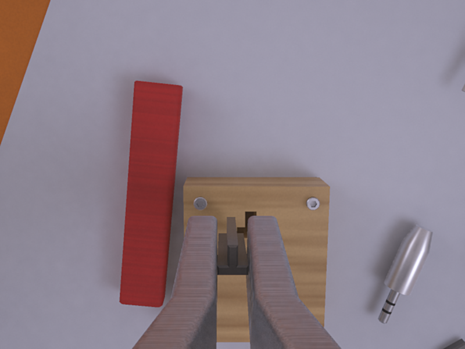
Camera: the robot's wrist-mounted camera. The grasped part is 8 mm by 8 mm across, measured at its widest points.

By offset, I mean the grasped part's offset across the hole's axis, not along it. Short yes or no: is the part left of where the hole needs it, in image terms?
Yes
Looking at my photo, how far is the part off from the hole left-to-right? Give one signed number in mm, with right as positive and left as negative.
-6.5 mm
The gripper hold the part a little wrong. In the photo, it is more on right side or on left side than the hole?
Left side
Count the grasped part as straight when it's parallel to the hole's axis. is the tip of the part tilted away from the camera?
yes
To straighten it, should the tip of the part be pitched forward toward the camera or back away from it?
The tip should be pitched forward toward the camera.
